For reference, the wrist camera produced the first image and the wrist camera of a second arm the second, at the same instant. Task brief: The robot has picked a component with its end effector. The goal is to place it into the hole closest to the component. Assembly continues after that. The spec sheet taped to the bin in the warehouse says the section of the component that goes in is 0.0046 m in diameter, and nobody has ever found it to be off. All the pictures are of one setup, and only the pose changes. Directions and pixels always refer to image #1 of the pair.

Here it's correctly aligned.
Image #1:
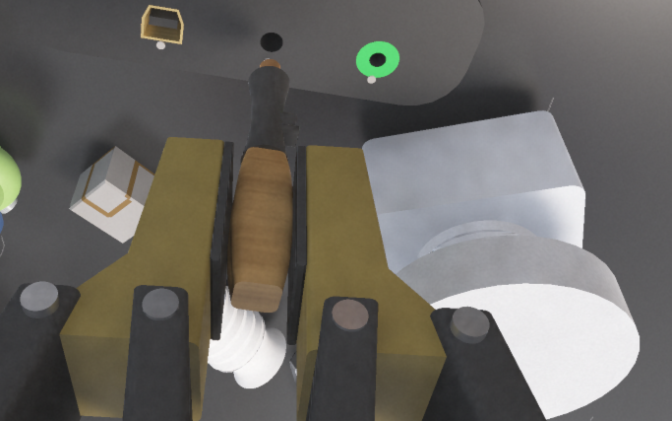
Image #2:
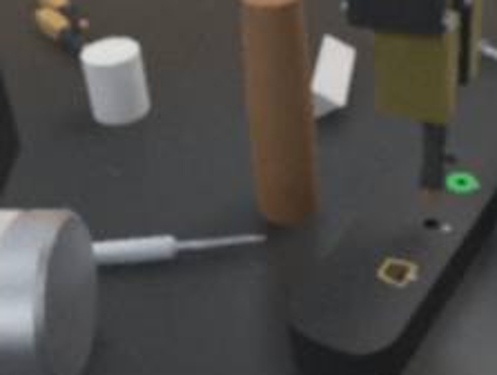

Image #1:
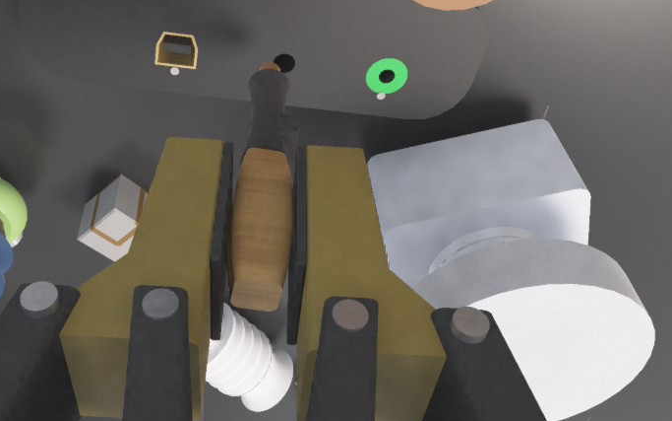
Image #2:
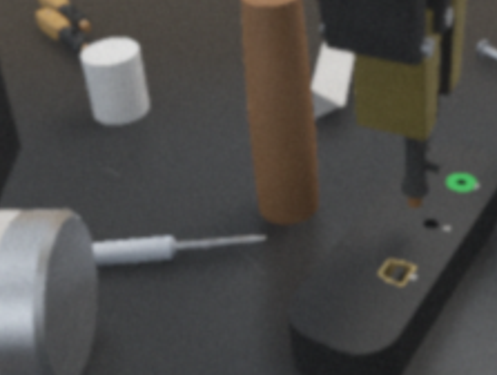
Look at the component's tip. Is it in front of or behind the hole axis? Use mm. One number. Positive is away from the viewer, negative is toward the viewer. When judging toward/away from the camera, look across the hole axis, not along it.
-4.7

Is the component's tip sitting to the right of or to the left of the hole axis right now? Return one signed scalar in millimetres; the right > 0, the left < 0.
-3.3

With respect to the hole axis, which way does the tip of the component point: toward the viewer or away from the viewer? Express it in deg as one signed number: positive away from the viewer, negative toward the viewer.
0

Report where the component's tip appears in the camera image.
x=270, y=70

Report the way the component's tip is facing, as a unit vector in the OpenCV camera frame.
[0.04, -0.66, 0.75]

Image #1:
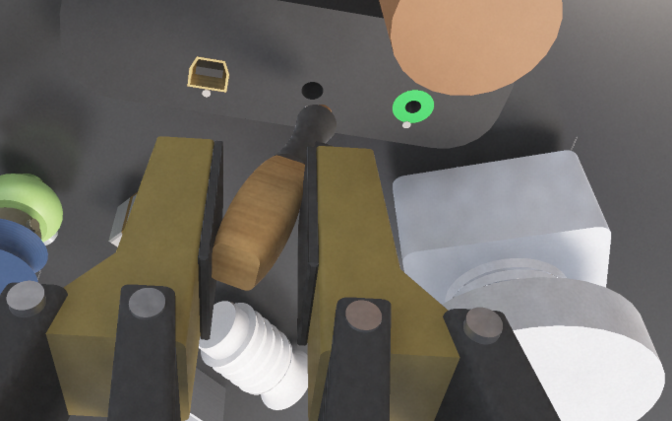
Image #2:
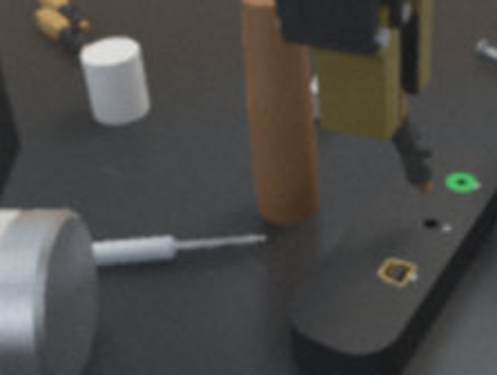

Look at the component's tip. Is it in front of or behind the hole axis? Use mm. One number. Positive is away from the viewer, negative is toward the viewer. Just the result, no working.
-2.5

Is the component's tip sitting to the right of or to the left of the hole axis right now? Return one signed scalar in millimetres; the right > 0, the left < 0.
2.2

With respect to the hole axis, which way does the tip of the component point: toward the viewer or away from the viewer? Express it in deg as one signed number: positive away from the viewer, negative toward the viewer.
16

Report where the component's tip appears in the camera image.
x=322, y=113

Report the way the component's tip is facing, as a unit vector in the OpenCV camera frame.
[0.28, -0.43, 0.86]

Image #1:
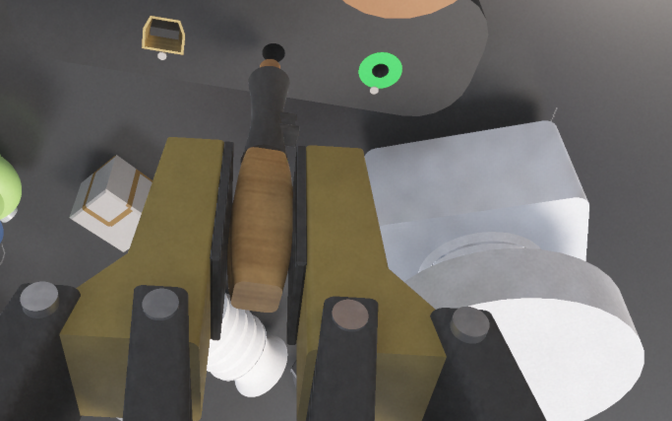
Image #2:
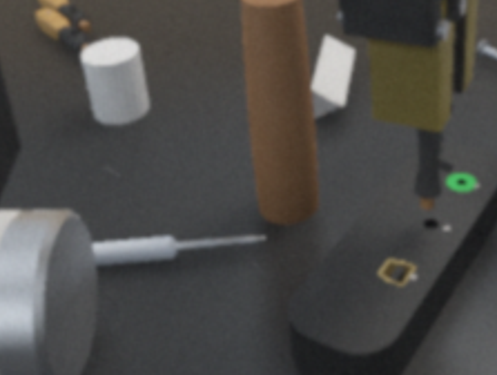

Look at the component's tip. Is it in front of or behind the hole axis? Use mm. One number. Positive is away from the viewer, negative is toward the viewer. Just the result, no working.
-1.2

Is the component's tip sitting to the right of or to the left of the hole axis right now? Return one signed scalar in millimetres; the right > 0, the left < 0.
-0.6

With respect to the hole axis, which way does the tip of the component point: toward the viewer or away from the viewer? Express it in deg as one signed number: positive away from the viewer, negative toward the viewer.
0

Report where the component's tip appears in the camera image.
x=270, y=67

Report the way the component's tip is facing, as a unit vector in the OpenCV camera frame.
[0.04, -0.67, 0.74]

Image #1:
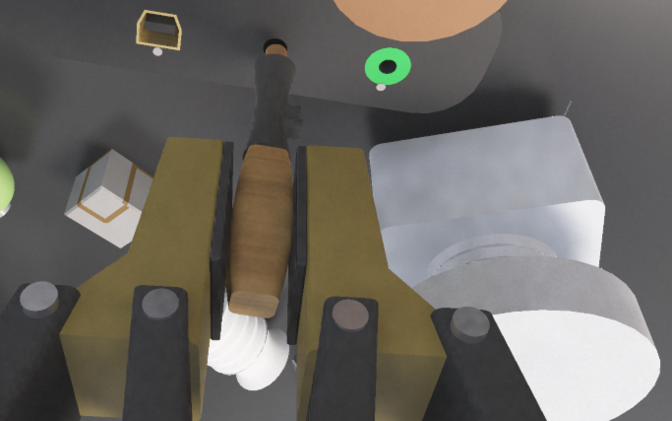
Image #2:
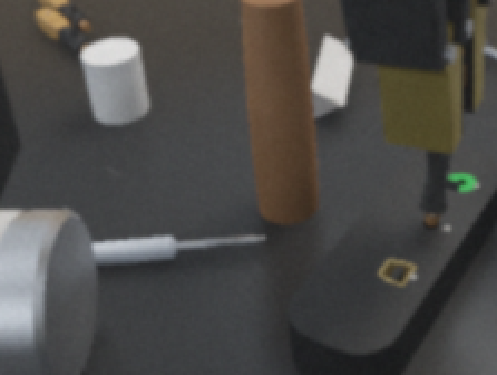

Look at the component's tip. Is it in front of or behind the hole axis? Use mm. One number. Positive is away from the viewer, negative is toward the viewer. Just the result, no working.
0.1

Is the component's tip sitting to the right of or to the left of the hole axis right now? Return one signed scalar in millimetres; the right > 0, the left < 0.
0.3

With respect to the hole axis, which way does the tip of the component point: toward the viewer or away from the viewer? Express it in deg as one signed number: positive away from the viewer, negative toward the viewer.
-3

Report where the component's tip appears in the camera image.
x=276, y=52

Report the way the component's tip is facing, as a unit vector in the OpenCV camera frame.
[0.06, -0.74, 0.67]
